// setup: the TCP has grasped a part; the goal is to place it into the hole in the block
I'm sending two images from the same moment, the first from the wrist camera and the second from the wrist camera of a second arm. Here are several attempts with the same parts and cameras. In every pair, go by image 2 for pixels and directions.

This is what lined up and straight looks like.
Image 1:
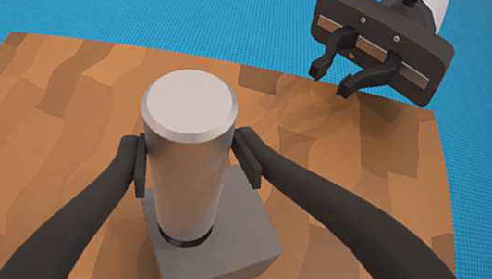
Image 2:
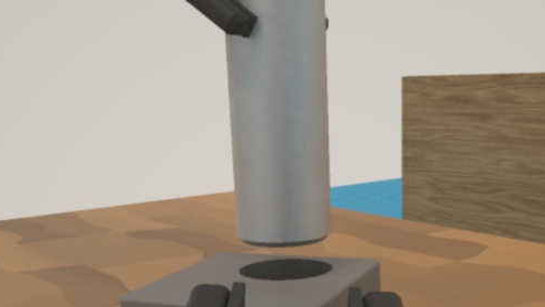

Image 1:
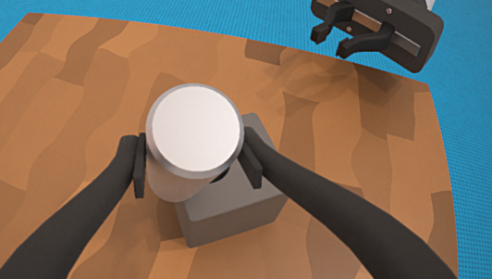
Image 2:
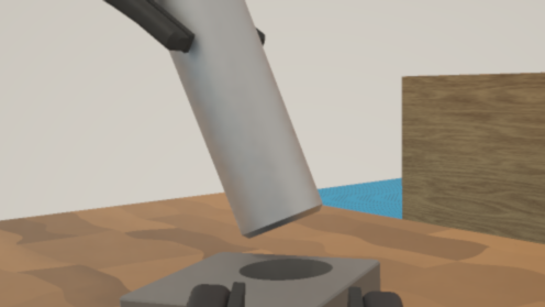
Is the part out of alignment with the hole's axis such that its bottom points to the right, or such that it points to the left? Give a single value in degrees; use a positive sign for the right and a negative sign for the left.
18.9

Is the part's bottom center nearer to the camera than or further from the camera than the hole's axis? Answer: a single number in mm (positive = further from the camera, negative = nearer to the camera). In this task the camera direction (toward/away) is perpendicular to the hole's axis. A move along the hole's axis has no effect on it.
24

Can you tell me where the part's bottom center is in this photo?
[284, 224]

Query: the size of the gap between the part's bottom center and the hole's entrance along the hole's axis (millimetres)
10

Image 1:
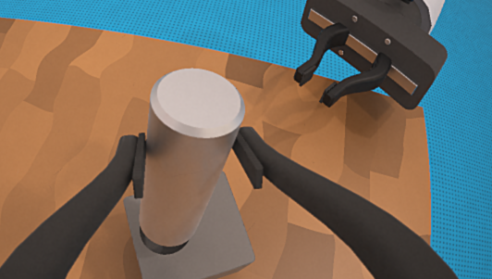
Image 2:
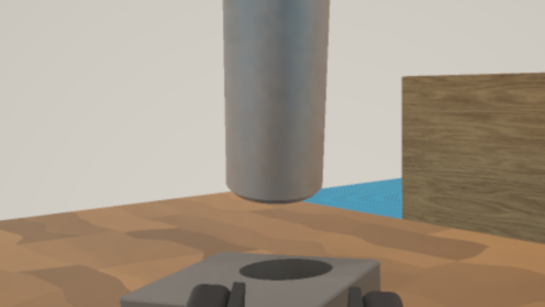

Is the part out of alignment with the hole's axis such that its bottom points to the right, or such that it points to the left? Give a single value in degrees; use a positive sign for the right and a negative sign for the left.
-3.2

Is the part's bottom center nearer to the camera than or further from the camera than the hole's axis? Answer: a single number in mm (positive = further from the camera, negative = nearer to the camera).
-1

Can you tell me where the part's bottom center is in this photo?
[274, 189]

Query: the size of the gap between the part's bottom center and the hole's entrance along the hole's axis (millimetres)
27

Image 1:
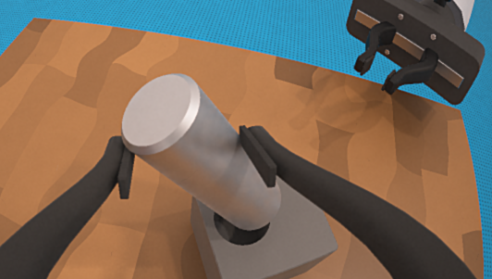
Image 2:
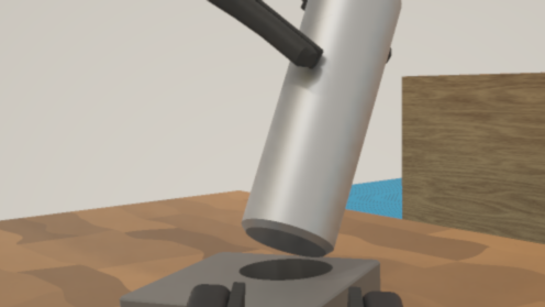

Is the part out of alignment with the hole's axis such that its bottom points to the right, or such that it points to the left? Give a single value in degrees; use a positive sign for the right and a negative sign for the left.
-18.2

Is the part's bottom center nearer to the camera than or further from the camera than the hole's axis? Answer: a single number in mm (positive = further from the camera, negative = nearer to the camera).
-7

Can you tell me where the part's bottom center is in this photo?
[285, 242]

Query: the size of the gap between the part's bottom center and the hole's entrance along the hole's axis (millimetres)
10
